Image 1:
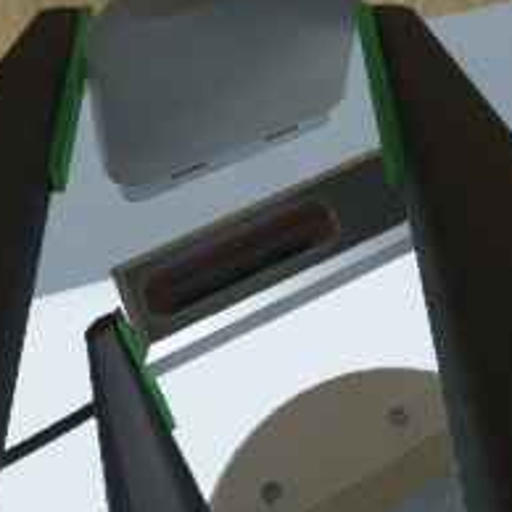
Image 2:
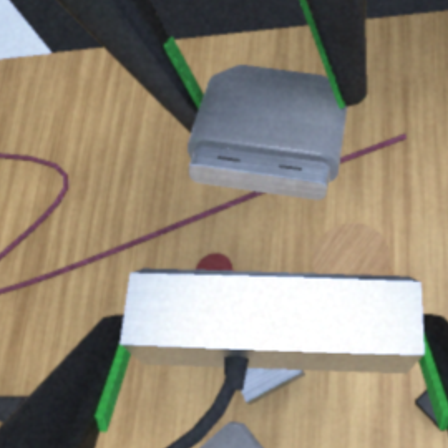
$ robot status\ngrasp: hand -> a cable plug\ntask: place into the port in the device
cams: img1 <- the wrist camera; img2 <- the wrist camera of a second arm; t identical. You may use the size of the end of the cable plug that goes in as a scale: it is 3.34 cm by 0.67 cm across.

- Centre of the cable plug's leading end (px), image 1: (225, 146)
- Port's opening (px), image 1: (240, 257)
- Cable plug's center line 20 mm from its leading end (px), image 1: (228, 57)
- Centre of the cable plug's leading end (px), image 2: (257, 182)
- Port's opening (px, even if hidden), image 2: (241, 283)
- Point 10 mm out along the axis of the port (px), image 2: (244, 239)
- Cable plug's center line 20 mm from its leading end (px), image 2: (271, 123)
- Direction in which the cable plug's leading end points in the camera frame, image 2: [-0.16, 0.85, -0.50]
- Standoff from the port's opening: 2.87 cm
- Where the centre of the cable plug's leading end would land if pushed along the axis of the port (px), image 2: (250, 296)
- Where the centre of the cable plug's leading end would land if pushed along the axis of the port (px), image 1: (226, 212)
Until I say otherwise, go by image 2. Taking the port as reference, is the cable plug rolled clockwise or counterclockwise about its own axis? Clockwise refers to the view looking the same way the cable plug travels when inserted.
Counterclockwise
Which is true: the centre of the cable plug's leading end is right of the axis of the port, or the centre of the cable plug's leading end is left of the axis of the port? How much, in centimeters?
0.20 cm right
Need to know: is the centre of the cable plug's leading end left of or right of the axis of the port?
Right
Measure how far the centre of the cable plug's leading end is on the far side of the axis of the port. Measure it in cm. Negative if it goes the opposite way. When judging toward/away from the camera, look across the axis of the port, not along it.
0.80
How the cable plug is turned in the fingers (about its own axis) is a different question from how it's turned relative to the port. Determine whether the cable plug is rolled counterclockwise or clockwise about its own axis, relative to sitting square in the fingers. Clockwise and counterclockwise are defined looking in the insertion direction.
Counterclockwise
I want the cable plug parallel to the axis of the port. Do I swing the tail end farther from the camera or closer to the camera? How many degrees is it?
10° closer
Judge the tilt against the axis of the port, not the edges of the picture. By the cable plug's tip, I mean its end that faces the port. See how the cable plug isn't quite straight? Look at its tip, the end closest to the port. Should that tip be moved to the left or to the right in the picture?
Right
